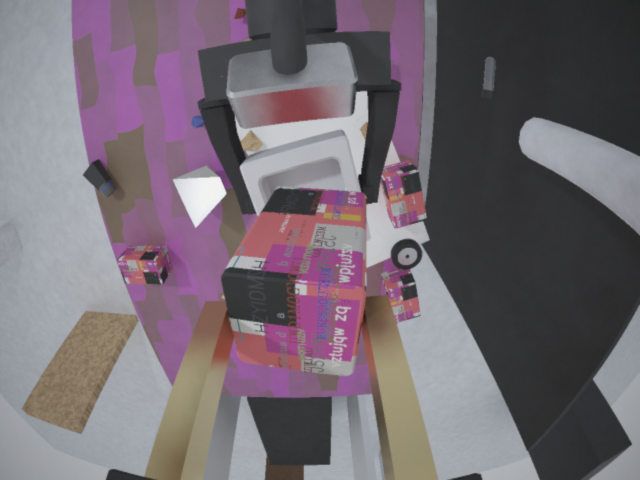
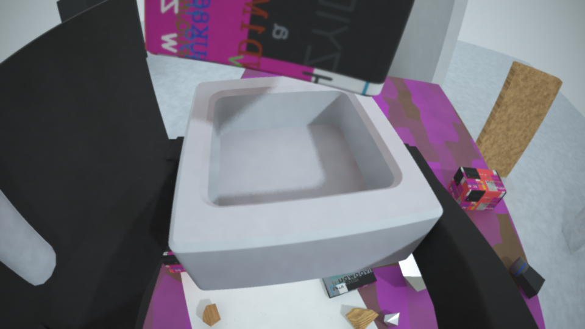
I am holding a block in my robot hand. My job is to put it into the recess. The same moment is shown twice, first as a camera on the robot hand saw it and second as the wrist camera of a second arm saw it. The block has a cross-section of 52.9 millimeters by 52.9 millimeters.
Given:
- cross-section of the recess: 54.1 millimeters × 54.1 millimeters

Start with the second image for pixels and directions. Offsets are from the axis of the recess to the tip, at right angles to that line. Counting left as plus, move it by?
-6 mm

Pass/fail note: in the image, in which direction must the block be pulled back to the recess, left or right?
Right

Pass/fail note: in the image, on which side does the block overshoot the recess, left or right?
Left

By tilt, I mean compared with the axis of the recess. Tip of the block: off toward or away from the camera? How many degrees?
Toward, 2°

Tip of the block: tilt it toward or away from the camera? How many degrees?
Away, 2°

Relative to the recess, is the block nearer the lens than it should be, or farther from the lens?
Farther

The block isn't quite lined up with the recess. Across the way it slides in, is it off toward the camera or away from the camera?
away

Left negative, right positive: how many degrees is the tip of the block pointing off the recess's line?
-9°
